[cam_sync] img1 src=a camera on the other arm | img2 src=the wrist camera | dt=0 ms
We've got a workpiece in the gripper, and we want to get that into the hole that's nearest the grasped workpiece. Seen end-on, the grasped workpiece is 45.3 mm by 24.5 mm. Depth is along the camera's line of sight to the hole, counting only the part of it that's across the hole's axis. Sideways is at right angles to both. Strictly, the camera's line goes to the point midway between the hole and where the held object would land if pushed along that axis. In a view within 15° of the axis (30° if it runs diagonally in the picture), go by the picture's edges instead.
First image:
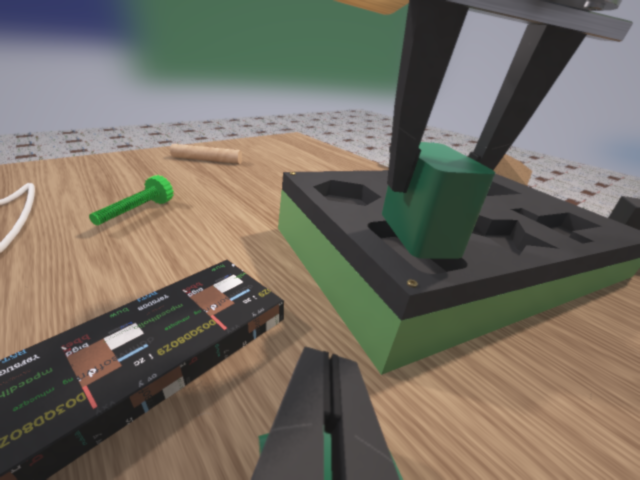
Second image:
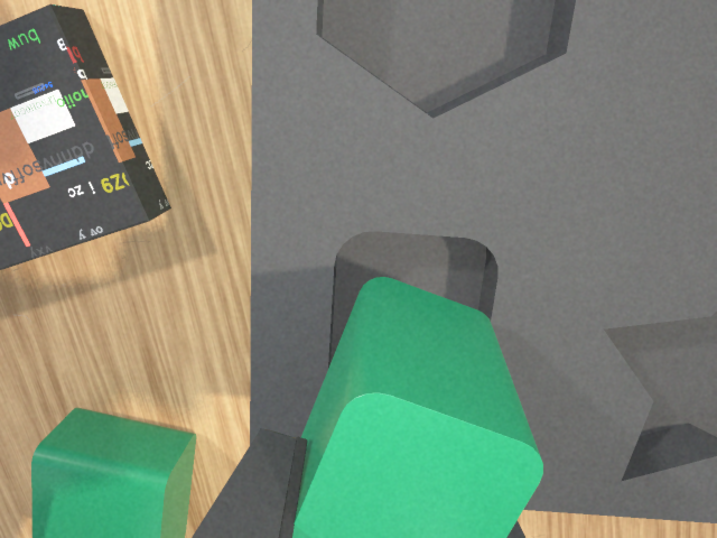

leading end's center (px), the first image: (418, 232)
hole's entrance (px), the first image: (413, 242)
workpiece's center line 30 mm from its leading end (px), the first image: (436, 171)
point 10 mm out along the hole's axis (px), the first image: (419, 225)
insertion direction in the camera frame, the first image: [-0.12, 0.85, 0.51]
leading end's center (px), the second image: (387, 400)
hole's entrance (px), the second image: (406, 359)
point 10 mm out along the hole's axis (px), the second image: (409, 386)
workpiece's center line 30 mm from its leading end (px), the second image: (384, 519)
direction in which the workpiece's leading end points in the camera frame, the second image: [0.06, -0.34, 0.94]
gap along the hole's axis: 9 mm
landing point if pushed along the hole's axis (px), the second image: (386, 376)
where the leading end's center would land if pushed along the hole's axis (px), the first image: (413, 247)
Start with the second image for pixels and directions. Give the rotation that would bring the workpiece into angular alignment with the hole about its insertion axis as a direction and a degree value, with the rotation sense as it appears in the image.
anticlockwise 16 deg
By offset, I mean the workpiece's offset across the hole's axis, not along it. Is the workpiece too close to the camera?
No.
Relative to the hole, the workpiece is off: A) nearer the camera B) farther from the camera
B
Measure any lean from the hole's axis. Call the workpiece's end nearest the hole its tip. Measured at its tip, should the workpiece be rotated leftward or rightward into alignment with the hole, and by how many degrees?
Leftward, 2°
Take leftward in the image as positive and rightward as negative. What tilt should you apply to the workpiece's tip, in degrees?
2°
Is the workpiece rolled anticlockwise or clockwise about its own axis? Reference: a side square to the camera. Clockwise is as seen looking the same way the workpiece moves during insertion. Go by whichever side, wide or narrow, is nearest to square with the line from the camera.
clockwise
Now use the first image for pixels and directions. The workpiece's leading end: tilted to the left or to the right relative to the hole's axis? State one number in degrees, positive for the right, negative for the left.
1
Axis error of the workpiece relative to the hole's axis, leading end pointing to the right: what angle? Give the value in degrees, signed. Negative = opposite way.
1
